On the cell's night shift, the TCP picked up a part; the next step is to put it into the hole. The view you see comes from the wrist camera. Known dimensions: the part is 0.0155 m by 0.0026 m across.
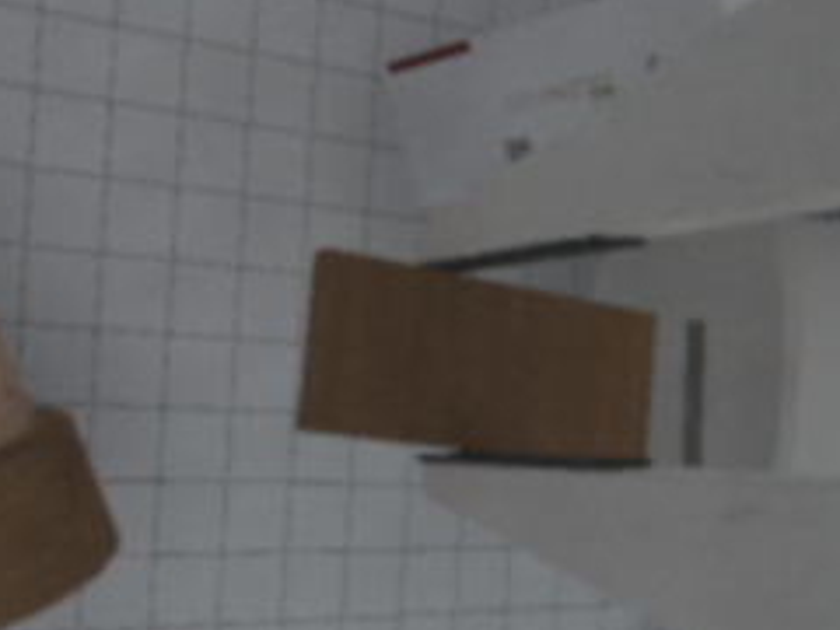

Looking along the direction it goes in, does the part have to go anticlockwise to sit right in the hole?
No
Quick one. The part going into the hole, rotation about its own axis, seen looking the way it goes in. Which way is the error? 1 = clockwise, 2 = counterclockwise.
2
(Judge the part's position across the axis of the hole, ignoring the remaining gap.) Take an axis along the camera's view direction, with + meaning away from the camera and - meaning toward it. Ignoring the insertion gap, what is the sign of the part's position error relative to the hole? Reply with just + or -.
-
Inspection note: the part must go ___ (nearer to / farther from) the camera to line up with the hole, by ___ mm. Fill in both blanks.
Farther from, 6 mm
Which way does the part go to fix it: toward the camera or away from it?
Away from the camera, 6 mm.
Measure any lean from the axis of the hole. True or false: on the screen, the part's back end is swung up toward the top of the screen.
True
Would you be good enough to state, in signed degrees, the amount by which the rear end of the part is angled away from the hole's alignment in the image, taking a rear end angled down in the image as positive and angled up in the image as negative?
-6.5°
